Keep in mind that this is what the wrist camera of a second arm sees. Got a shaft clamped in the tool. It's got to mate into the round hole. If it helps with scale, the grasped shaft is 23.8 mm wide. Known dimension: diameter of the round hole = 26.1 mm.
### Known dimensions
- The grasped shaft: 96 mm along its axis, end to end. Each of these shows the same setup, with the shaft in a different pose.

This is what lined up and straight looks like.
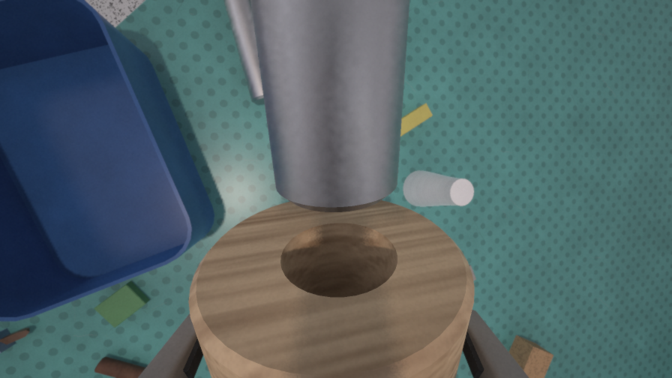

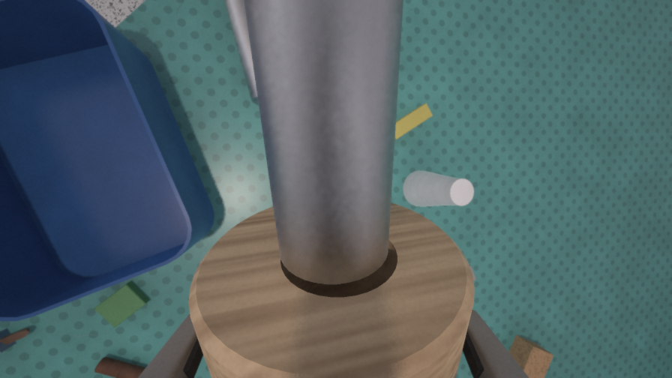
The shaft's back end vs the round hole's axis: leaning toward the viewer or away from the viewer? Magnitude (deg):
0°
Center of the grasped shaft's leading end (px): (334, 252)
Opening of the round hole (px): (338, 252)
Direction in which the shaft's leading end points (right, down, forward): [0.03, 0.92, 0.39]

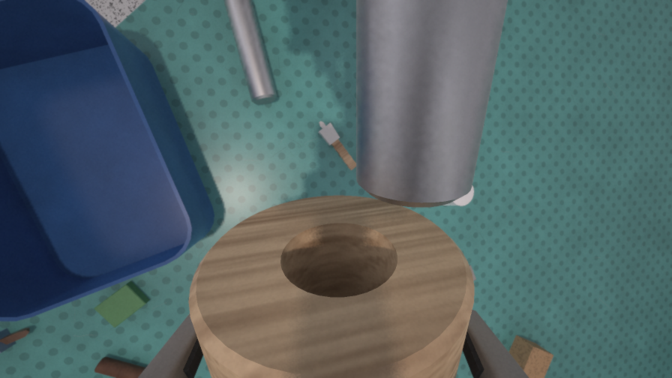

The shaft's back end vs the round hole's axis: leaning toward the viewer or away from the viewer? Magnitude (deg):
0°
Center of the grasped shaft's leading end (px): (410, 187)
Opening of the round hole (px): (338, 252)
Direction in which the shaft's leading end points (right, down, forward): [0.03, 0.92, 0.39]

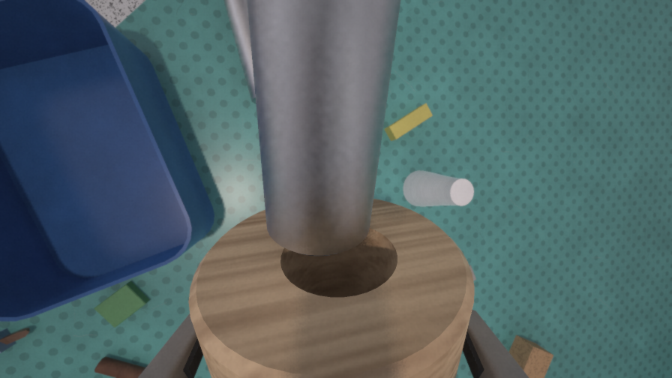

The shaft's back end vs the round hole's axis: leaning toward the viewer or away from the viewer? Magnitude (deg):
Toward, 4°
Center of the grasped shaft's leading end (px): (318, 227)
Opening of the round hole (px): (338, 252)
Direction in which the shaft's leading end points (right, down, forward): [-0.05, 0.89, 0.45]

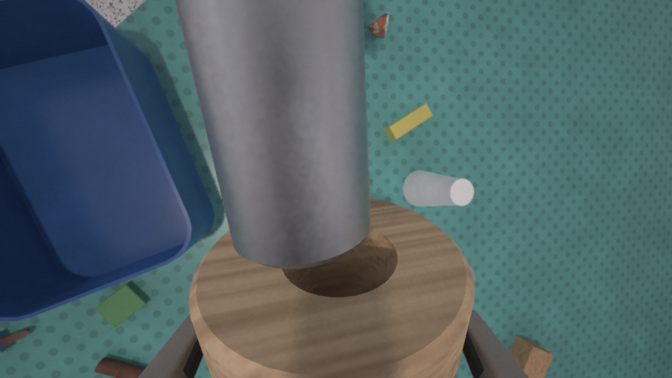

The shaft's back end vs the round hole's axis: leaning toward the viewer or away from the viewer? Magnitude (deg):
Away, 4°
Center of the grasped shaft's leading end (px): (304, 234)
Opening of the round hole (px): (338, 252)
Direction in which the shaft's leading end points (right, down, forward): [0.08, 0.94, 0.32]

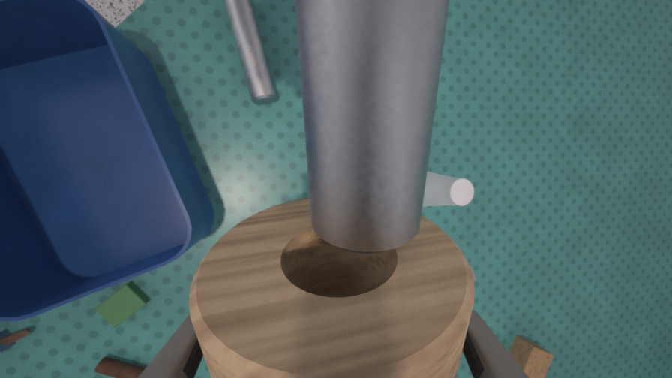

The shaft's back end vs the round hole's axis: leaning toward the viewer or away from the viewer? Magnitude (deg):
Toward, 1°
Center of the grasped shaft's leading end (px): (364, 225)
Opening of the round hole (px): (338, 252)
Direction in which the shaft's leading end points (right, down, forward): [0.02, 0.91, 0.41]

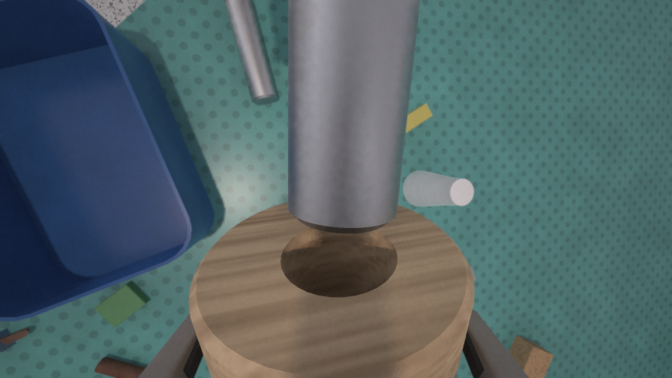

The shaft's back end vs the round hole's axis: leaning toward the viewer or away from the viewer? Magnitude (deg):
Away, 9°
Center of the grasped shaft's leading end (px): (341, 215)
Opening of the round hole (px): (338, 252)
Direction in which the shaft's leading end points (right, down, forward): [-0.05, 0.97, 0.24]

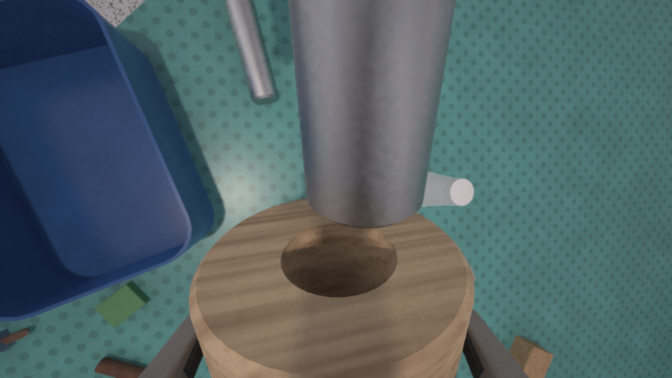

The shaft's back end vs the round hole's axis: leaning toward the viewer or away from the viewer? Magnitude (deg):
Toward, 6°
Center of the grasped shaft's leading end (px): (363, 199)
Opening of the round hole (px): (338, 252)
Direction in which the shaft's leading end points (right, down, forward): [0.03, 0.88, 0.48]
